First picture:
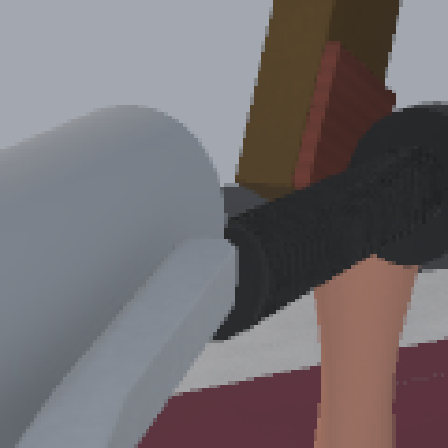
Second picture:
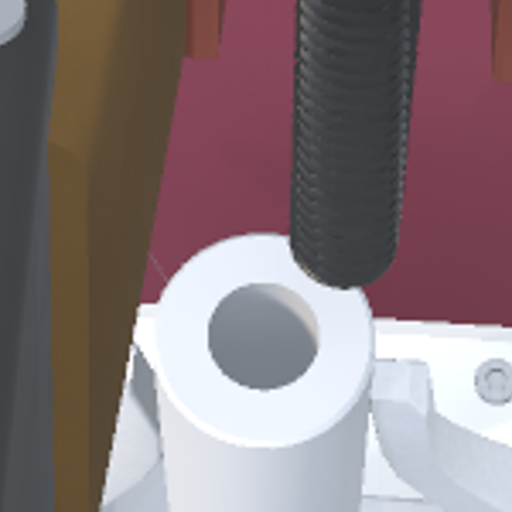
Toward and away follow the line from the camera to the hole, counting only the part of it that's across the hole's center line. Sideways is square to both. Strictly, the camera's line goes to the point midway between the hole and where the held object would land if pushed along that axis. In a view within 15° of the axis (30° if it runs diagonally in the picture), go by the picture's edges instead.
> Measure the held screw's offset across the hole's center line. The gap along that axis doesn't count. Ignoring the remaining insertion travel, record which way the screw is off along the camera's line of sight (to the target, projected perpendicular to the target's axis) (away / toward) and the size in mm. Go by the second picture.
Away, 4.8 mm
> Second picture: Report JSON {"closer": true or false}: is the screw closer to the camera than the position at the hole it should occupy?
{"closer": false}
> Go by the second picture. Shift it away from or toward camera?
Toward
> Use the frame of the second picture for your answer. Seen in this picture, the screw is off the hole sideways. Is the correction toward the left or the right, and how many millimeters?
Toward the left, 5.6 mm
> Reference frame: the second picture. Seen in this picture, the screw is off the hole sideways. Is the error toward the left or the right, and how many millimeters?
Toward the right, 5.6 mm
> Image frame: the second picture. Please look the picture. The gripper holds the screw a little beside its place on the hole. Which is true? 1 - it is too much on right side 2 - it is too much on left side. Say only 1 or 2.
1
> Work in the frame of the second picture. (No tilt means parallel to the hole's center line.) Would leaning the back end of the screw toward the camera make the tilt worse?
No
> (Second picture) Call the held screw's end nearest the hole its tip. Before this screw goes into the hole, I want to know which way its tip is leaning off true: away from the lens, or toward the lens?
Toward the lens
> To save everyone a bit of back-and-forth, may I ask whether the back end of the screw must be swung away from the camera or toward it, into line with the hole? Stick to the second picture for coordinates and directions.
Toward
